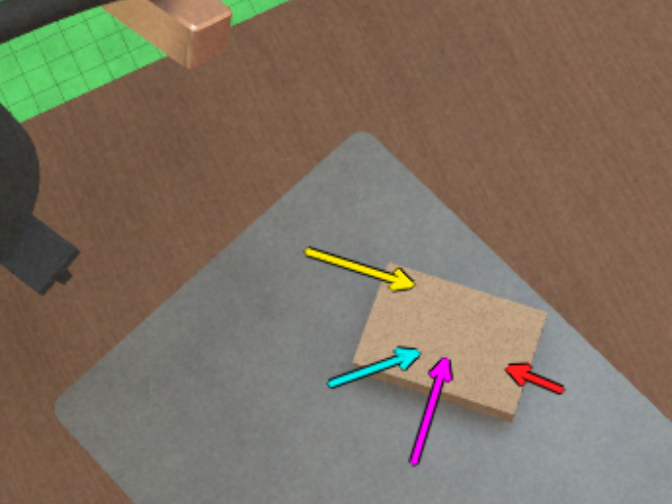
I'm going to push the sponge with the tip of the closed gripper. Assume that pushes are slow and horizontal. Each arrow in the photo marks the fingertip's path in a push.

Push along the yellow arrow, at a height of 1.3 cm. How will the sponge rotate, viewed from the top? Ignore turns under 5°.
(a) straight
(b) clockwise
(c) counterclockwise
b

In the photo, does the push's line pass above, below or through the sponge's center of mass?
Above it

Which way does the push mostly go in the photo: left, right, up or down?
right

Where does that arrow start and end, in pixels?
From (307, 251) to (410, 284)
